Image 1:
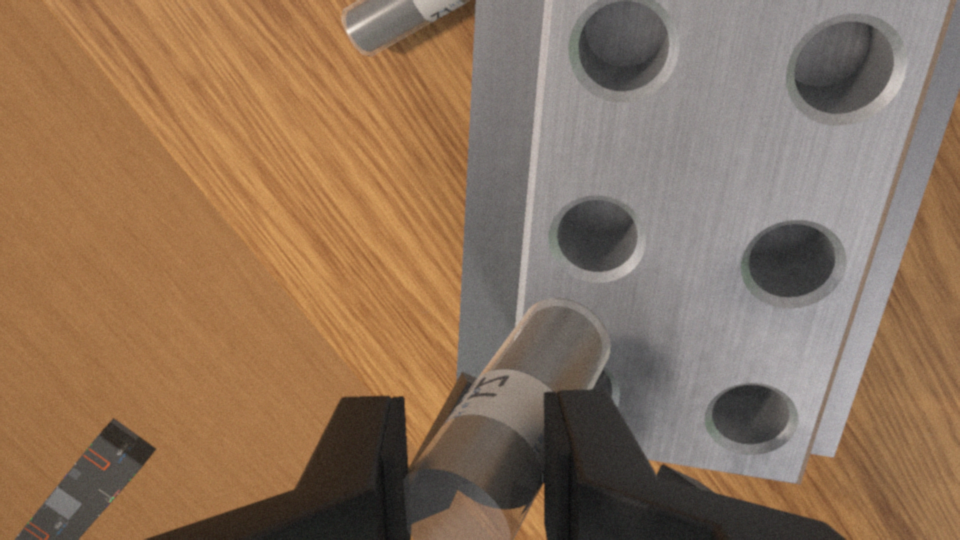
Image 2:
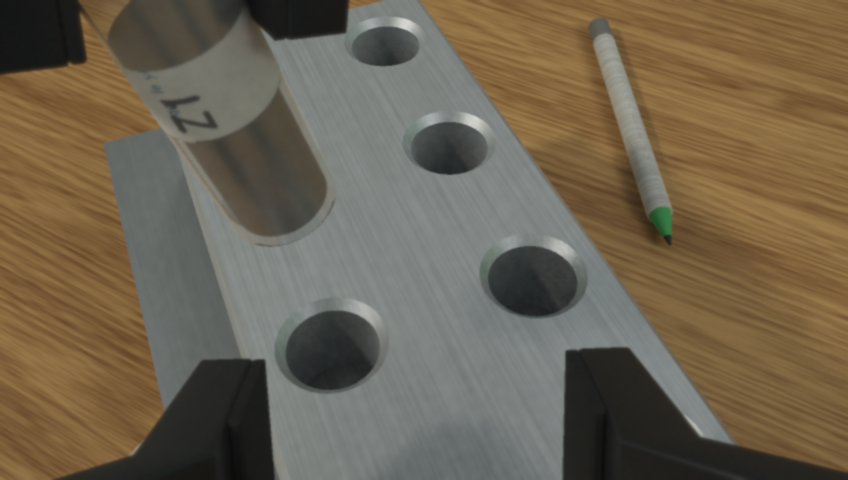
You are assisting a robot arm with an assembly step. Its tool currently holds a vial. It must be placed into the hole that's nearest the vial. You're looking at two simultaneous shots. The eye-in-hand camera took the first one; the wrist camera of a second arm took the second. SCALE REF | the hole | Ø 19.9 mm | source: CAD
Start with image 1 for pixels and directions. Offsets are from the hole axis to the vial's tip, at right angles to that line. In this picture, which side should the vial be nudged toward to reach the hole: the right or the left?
It should be nudged toward the right.
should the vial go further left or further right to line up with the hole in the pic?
further right
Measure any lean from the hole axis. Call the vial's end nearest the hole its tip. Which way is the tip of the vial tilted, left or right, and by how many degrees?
Right, 13 degrees
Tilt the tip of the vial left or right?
Left
